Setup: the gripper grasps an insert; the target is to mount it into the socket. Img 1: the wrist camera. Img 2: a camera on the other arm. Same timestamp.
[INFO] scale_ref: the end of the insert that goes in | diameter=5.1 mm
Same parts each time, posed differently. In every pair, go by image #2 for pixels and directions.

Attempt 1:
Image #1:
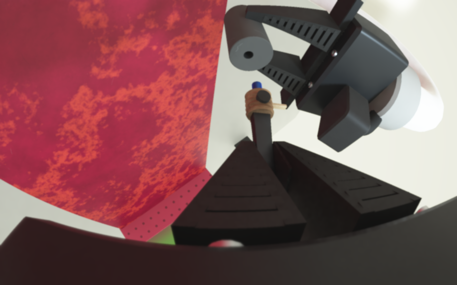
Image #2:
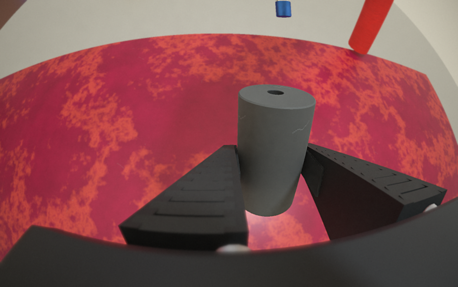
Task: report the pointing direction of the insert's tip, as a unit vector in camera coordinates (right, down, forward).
[0.07, 0.88, 0.46]

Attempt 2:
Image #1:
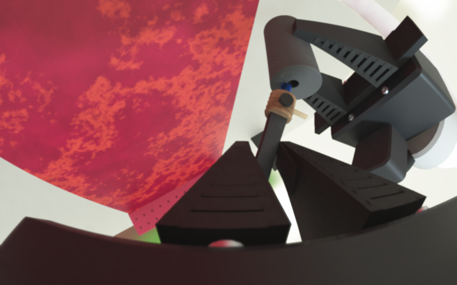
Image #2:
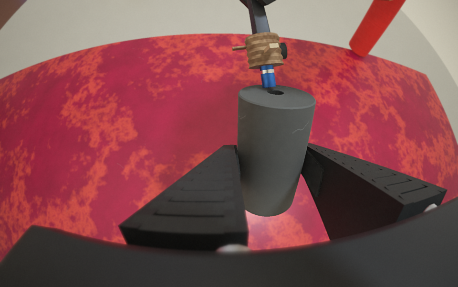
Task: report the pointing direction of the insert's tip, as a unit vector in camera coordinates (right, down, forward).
[0.15, 0.96, 0.24]

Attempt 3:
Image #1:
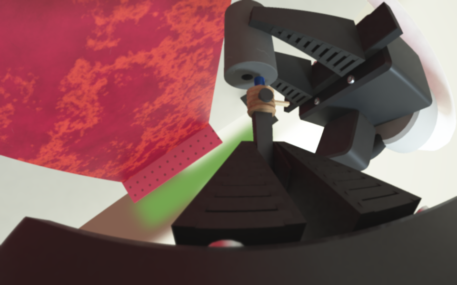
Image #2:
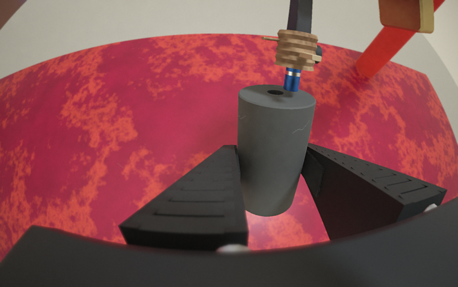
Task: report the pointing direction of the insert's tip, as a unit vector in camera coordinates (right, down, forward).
[-0.06, 0.87, 0.49]

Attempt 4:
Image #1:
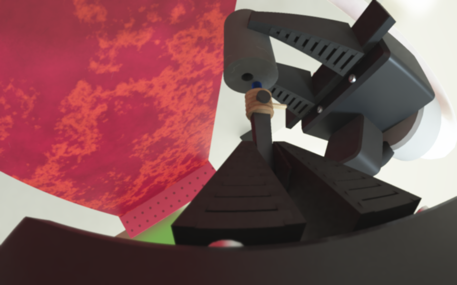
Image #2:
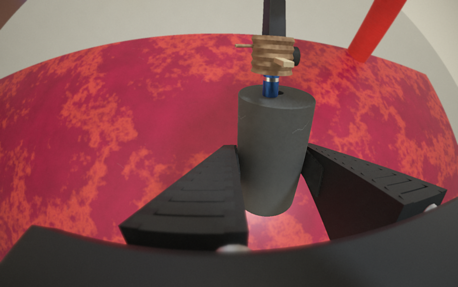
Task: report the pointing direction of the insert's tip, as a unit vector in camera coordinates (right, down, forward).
[0.01, 0.86, 0.51]

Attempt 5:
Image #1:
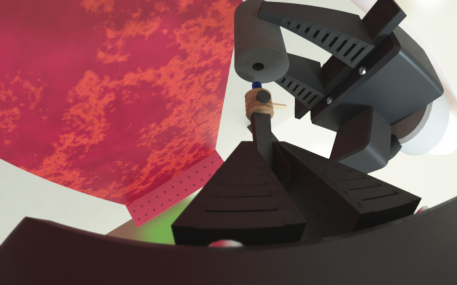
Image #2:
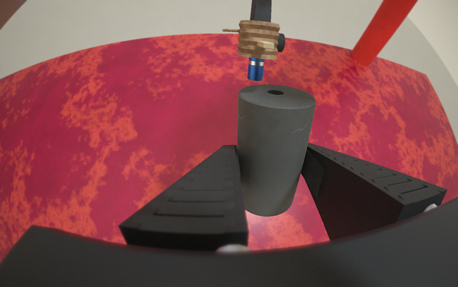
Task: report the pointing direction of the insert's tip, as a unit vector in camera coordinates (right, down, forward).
[-0.05, 0.85, 0.52]
